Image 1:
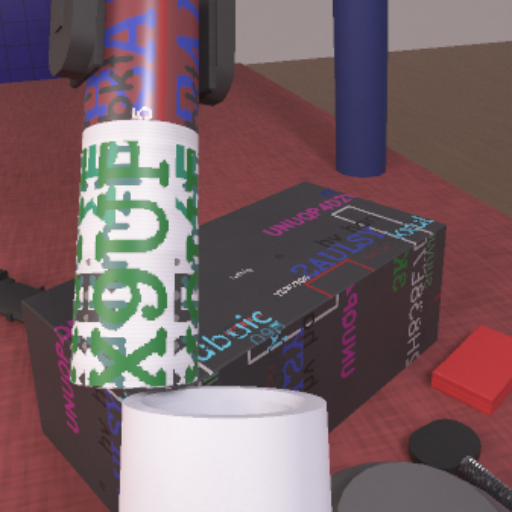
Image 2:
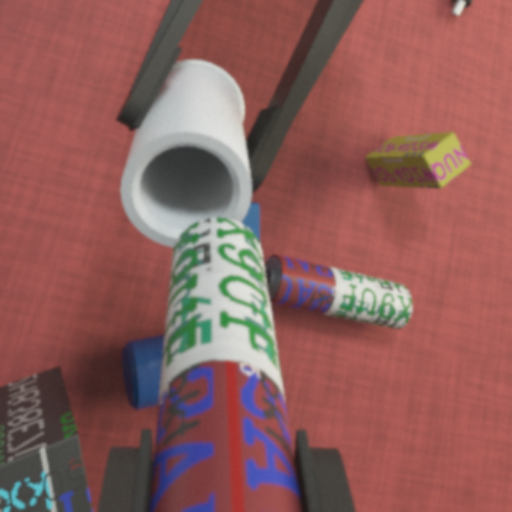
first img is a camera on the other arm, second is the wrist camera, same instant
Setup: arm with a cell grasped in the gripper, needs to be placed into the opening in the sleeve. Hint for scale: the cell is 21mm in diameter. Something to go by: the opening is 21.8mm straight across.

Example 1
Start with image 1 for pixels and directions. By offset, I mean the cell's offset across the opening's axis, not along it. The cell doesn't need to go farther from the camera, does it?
No, it doesn't.

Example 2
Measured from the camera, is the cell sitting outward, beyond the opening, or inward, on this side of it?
Outward

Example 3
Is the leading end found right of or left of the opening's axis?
left
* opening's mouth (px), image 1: (223, 399)
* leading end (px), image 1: (134, 381)
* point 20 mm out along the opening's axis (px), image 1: (222, 262)
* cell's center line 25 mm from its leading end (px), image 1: (138, 229)
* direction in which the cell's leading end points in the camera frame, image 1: [0.00, 0.97, -0.25]
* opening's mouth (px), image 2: (186, 192)
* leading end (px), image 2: (217, 255)
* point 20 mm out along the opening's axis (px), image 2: (182, 243)
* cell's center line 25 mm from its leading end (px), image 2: (219, 334)
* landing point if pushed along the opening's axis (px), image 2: (216, 252)
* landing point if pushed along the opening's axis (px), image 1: (134, 390)
